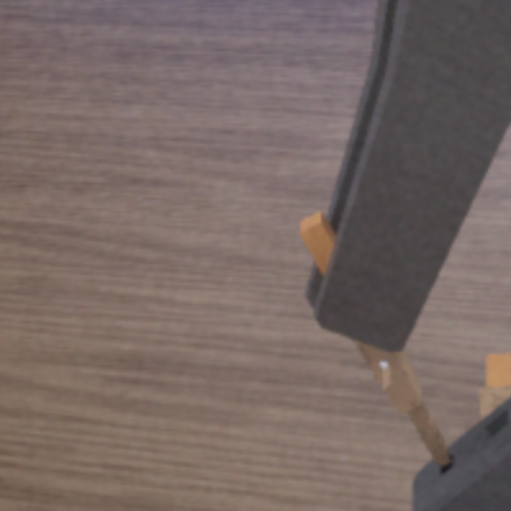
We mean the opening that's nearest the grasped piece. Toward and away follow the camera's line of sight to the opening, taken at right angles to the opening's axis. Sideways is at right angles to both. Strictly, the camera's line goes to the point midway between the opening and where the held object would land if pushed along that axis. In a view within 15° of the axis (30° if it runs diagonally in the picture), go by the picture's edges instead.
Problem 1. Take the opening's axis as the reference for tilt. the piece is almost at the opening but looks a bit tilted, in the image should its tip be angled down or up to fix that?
its tip should be angled up.
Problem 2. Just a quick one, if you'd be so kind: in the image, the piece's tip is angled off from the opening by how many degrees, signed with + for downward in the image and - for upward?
+15°
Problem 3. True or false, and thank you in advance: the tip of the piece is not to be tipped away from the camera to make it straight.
True
